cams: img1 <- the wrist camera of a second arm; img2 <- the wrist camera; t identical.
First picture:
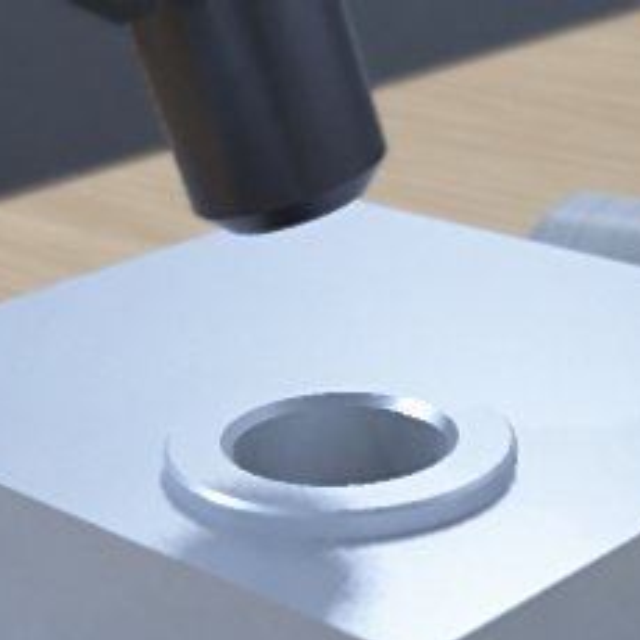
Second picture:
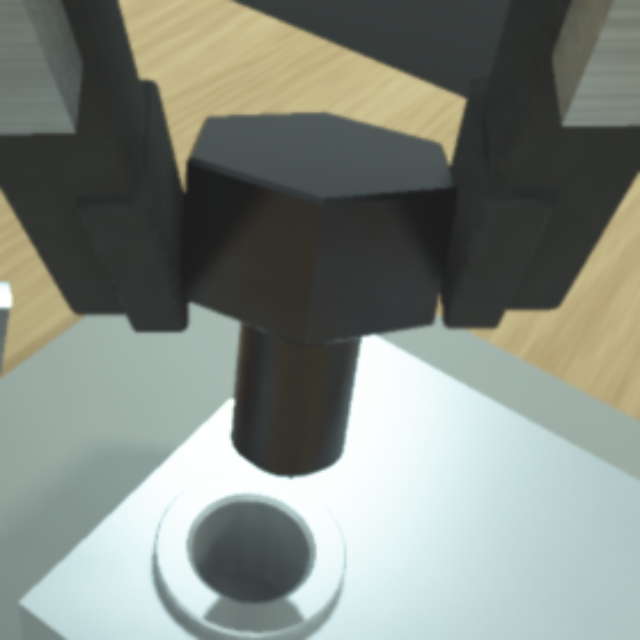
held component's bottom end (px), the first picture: (298, 206)
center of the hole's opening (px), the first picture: (339, 436)
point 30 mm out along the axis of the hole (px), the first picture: (324, 3)
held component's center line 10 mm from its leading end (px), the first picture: (252, 64)
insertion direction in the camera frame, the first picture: [0.03, 0.87, 0.49]
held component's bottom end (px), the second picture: (285, 453)
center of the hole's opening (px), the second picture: (251, 545)
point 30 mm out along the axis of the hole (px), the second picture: (280, 390)
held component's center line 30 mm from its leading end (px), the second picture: (314, 225)
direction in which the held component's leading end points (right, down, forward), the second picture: [-0.11, 0.89, 0.45]
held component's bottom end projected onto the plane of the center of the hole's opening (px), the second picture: (270, 529)
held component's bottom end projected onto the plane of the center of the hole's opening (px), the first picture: (307, 422)
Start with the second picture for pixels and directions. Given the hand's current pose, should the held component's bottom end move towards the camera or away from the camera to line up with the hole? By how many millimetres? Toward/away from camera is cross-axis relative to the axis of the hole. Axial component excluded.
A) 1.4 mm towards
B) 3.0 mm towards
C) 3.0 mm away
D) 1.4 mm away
B
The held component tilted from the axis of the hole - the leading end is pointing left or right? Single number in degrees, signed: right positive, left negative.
+3
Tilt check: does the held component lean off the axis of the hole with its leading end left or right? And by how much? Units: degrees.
right, 3°
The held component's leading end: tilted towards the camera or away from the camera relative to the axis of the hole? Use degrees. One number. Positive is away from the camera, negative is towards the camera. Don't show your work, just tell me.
-15
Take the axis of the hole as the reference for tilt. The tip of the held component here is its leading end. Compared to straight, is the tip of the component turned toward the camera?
Yes
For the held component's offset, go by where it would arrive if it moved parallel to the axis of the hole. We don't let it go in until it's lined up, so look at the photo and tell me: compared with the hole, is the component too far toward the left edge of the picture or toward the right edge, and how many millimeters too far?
Toward the right edge, 2.0 mm
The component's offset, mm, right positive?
2.0 mm
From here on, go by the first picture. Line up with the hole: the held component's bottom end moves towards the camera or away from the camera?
towards
